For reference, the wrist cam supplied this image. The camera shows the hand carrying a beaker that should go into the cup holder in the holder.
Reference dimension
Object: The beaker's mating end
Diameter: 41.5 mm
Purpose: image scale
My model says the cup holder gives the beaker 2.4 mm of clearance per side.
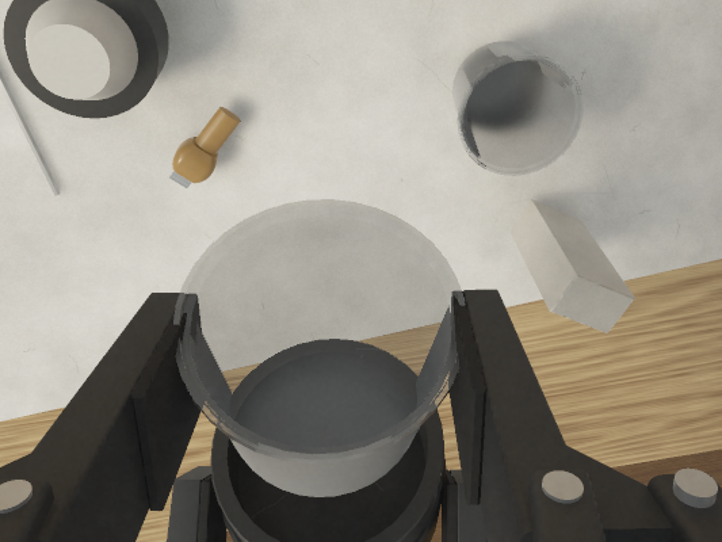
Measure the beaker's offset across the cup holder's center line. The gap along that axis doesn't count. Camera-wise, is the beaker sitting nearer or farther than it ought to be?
farther

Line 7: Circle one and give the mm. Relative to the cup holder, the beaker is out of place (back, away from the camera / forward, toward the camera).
Back, away from the camera, 3 mm

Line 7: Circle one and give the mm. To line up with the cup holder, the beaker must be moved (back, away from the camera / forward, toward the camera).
Forward, toward the camera, 3 mm

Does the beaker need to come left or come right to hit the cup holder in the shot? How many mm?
Left, 1 mm

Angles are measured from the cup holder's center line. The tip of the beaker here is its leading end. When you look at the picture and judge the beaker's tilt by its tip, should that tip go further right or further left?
The tip should go further right.

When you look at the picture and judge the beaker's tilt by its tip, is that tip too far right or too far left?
The tip is too far left.

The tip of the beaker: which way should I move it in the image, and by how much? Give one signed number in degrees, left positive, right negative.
-3°
